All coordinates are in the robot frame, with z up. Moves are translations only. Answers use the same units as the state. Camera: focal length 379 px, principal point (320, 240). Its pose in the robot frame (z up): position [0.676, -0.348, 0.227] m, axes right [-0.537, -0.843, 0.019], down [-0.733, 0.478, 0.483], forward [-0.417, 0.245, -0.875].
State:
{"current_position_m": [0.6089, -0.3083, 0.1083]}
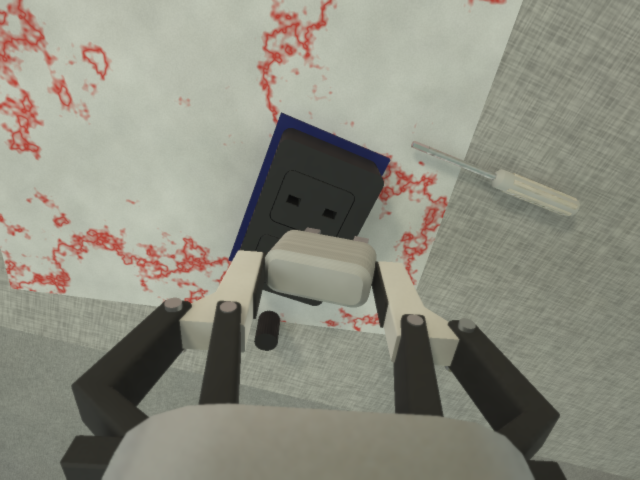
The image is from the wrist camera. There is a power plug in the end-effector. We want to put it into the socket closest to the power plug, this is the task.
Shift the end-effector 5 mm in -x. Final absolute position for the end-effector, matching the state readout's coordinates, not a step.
[0.6039, -0.3083, 0.1083]
